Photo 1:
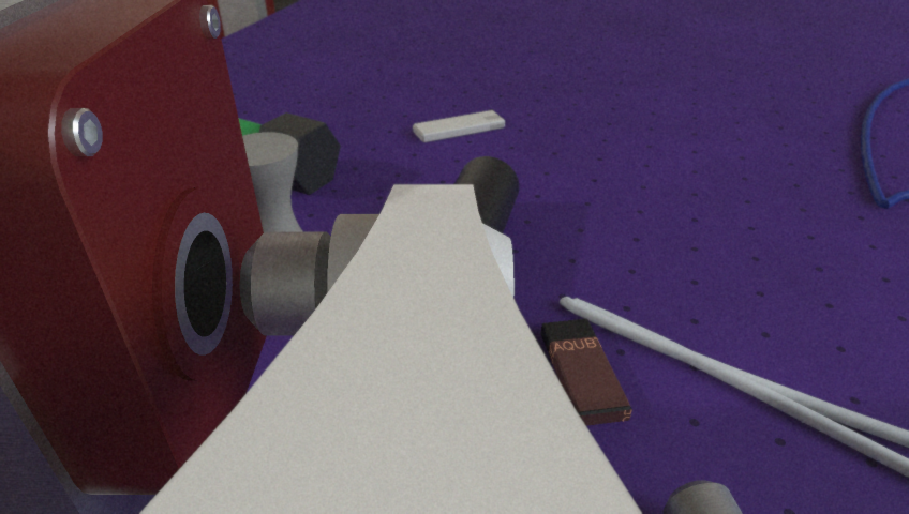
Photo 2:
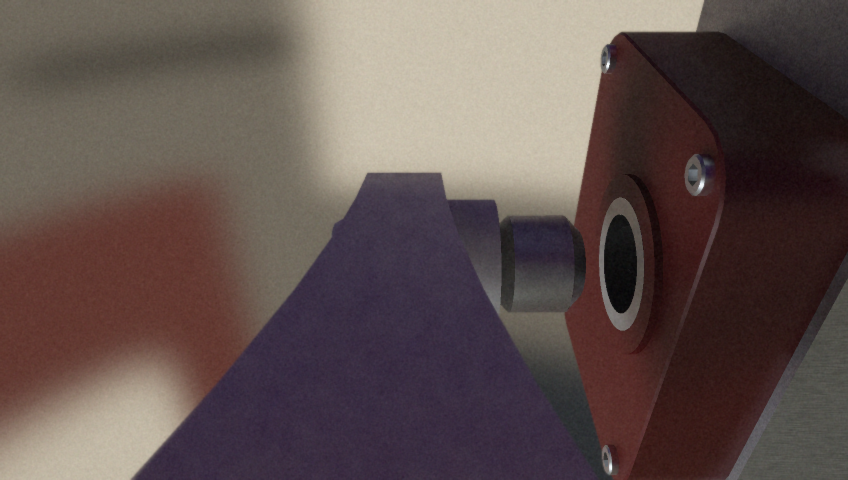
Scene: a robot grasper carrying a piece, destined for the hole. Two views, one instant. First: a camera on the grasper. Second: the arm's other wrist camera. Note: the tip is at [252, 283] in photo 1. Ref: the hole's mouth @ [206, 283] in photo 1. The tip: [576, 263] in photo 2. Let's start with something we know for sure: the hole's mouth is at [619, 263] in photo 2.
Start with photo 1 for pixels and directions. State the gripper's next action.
It's lined up and straight, so push it straight in.
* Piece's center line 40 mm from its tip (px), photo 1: [507, 282]
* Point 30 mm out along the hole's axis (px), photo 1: [398, 283]
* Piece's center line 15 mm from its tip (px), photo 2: [487, 263]
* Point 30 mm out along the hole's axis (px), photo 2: [440, 264]
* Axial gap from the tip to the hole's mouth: 0.7 cm
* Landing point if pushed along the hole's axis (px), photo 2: [619, 263]
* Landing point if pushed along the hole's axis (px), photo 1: [206, 283]
